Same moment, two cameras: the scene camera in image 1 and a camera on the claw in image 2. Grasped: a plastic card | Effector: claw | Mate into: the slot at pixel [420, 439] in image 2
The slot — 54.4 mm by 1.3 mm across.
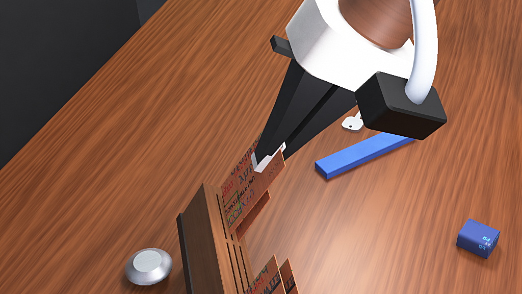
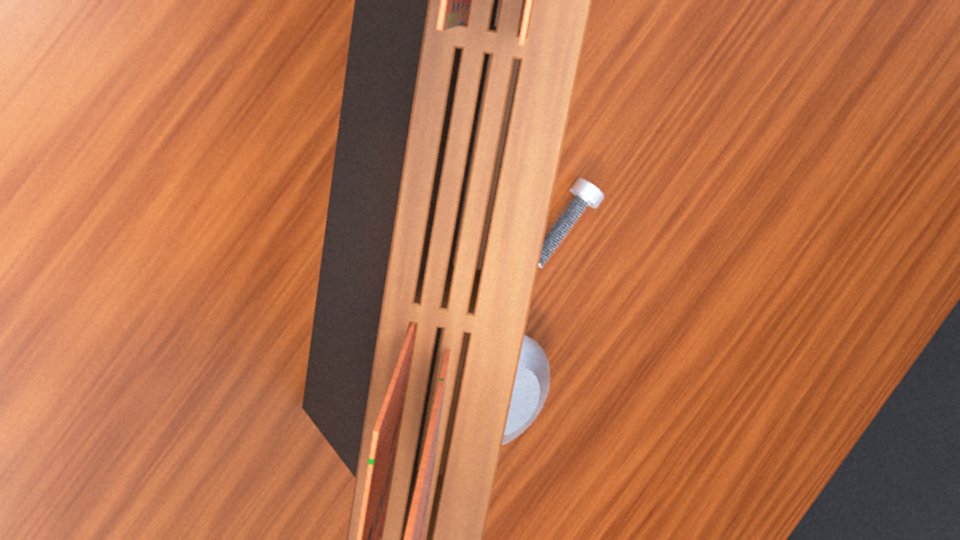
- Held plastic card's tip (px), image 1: [225, 209]
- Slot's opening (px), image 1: [227, 217]
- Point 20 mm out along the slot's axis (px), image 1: [239, 200]
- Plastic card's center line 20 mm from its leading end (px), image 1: [237, 194]
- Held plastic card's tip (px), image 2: [432, 464]
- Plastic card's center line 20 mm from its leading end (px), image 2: [424, 504]
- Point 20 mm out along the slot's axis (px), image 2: [410, 484]
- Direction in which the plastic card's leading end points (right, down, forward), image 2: [0.02, -0.20, 0.98]
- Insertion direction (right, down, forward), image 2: [0.04, -0.29, 0.96]
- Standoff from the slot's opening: 4.3 mm
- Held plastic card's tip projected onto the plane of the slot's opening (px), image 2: [434, 455]
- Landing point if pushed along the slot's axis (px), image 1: [223, 213]
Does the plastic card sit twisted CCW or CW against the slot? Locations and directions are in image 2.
It sits twisted 2° CCW.
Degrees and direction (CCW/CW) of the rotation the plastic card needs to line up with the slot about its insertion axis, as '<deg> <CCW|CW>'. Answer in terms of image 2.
2 CW
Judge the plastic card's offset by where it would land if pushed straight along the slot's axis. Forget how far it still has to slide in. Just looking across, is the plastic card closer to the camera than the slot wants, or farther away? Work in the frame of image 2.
farther away
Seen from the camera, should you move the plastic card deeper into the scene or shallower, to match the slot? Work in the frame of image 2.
Shallower
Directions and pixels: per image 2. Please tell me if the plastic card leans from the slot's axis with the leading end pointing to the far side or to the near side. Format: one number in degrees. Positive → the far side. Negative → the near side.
5
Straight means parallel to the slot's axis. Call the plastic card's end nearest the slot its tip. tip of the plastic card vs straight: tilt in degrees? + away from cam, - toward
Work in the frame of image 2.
+5°
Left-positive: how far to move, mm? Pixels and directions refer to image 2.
3.8 mm
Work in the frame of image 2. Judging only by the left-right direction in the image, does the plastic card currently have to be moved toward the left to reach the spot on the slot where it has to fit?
Yes
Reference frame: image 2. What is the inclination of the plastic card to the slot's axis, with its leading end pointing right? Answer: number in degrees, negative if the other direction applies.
0
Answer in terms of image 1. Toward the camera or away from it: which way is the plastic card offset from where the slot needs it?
Away
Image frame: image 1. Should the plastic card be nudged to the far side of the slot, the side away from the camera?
No
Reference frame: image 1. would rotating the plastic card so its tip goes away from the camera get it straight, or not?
no
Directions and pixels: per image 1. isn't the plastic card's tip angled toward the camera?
no
